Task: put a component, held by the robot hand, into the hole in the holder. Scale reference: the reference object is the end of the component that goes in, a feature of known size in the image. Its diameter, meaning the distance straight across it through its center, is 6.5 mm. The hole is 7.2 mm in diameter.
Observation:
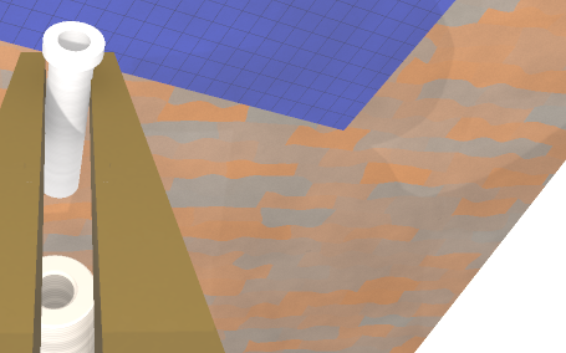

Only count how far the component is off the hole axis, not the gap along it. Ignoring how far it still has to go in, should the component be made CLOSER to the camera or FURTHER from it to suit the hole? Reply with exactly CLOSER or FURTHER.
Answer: FURTHER
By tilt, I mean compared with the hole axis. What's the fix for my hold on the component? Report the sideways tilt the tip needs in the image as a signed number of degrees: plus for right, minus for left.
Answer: 5°
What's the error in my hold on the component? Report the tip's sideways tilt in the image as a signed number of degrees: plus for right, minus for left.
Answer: -5°
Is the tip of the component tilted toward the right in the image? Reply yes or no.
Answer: no
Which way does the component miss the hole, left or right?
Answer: right
